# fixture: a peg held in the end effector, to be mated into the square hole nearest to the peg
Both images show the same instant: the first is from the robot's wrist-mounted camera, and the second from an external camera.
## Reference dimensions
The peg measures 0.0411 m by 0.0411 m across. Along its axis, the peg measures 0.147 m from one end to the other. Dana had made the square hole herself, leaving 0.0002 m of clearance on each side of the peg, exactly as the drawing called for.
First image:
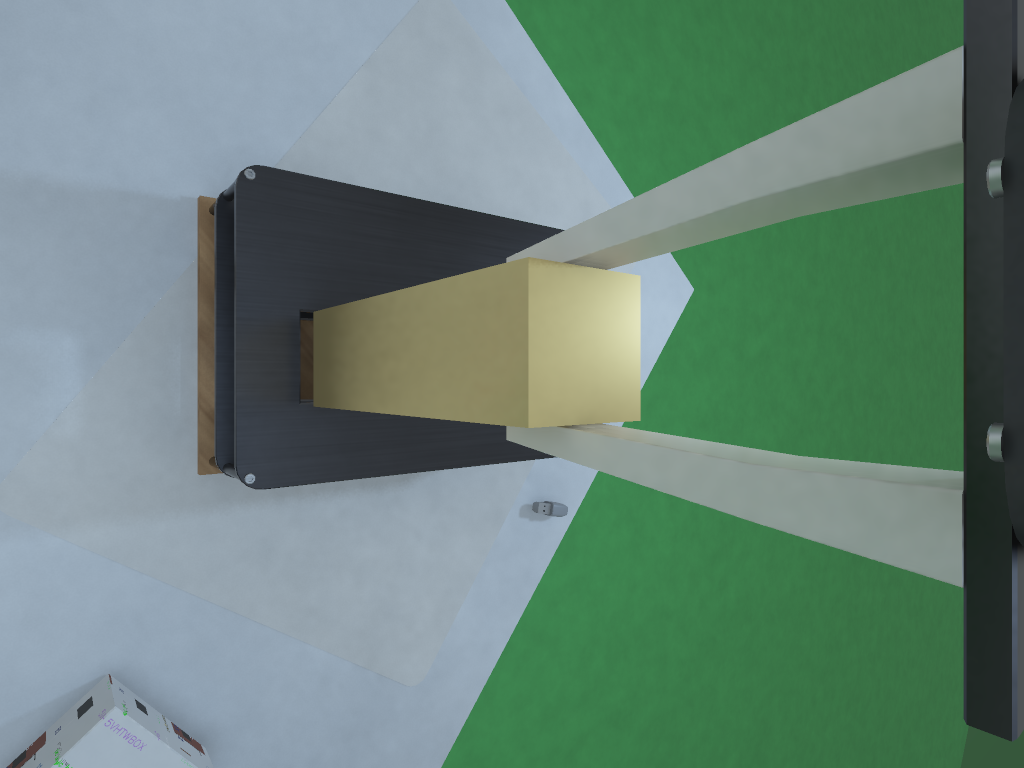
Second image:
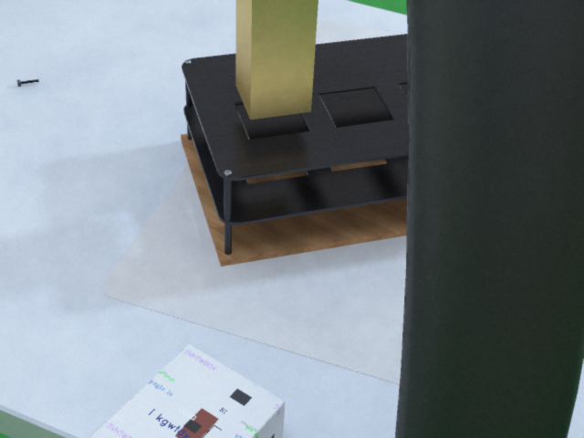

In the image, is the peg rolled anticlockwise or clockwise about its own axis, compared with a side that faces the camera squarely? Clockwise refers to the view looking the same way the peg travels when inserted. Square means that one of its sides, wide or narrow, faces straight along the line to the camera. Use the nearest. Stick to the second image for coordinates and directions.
anticlockwise

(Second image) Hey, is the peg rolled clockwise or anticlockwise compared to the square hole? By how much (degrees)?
0 deg

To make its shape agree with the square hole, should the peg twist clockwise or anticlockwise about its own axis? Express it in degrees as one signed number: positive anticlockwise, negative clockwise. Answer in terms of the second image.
0

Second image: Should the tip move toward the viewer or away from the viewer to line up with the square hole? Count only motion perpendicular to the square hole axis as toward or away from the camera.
away
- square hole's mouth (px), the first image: (345, 357)
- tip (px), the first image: (358, 360)
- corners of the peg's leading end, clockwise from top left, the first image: (313, 311), (399, 318), (399, 404), (313, 406)
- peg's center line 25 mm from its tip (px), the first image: (382, 358)
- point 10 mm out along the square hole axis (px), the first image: (353, 357)
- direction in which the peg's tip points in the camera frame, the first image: [-0.62, 0.00, 0.78]
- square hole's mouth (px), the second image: (272, 116)
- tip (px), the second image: (272, 98)
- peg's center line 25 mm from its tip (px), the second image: (273, 66)
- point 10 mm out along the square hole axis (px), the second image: (272, 104)
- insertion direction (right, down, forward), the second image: [-0.04, 0.74, 0.67]
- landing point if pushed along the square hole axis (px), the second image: (272, 117)
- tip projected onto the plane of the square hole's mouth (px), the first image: (344, 361)

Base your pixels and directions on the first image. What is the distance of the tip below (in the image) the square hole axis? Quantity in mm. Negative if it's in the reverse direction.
1

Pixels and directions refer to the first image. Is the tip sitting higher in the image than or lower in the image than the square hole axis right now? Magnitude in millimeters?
lower, 1 mm
